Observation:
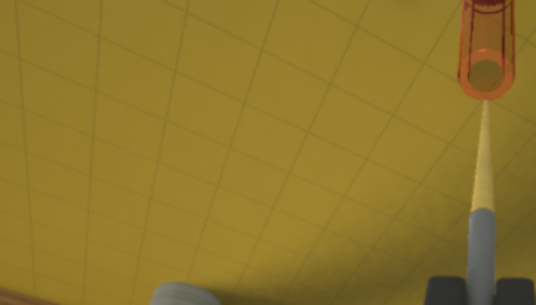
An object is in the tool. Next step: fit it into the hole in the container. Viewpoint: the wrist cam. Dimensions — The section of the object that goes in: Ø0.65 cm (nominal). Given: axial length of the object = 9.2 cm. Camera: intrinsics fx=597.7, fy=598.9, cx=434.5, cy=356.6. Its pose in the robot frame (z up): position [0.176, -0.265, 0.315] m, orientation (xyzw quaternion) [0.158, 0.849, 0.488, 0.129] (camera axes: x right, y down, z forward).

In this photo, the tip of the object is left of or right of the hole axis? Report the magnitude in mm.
Right, 0.3 mm
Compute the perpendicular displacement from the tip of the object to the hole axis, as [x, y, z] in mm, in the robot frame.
[0.1, -0.7, 0.0]
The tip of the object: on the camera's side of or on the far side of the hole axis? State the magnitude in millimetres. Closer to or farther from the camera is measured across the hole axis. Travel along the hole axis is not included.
Far side, 0.6 mm
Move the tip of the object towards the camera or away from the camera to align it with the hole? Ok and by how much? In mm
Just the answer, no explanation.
Towards, 0.6 mm
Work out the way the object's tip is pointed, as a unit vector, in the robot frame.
[0.00, 0.00, -1.00]
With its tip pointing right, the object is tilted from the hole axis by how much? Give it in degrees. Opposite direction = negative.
0
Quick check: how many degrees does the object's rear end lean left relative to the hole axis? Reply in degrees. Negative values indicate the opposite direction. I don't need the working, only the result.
0
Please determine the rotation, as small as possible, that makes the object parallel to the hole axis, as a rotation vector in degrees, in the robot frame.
[0, 0, 0]
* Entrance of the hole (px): [486, 76]
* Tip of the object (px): [486, 101]
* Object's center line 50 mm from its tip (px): [482, 222]
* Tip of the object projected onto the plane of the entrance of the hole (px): [486, 78]
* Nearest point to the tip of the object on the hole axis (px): [485, 99]
